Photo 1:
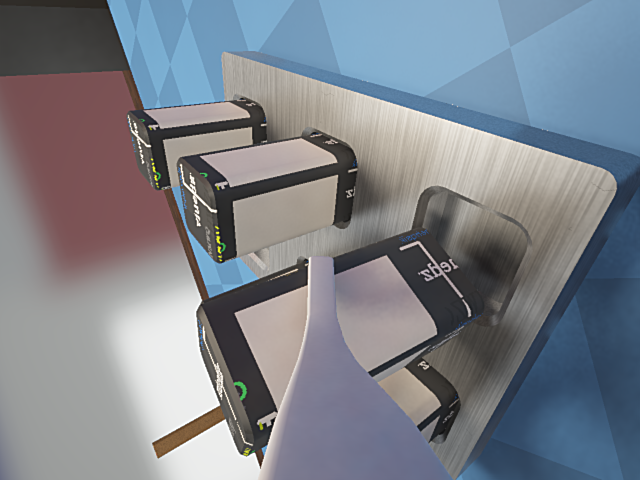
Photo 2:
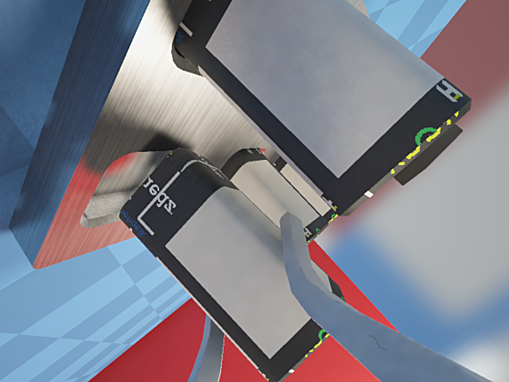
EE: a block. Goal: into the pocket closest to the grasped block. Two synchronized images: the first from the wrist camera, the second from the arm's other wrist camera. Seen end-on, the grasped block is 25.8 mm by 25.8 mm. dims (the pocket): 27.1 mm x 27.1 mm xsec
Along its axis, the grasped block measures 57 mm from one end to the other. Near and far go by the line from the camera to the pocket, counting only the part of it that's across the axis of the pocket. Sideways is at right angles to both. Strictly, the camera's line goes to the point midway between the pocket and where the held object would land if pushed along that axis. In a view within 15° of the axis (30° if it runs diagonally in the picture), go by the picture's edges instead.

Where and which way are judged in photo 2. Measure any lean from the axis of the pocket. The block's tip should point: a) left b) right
b
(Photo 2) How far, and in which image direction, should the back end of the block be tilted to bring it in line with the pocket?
5° to the left
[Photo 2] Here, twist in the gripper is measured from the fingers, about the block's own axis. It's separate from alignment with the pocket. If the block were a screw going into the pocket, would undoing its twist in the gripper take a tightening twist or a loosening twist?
It would take a loosening twist of 21 degrees.
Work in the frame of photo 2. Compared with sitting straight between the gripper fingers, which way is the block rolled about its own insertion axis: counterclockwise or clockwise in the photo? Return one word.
clockwise
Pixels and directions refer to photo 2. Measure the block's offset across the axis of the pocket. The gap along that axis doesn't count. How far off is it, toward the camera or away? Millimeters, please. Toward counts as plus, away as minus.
+4.6 mm
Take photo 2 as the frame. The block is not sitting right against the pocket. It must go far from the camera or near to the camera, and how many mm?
Far from the camera, by 4.6 mm.
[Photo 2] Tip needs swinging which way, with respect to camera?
Away from the camera.
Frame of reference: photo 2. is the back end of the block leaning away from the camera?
yes
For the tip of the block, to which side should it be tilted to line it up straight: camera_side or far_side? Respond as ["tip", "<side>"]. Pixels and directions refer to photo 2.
["tip", "far_side"]
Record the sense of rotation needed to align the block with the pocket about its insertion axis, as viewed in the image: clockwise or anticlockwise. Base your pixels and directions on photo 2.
anticlockwise
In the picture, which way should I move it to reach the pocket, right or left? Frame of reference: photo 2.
left
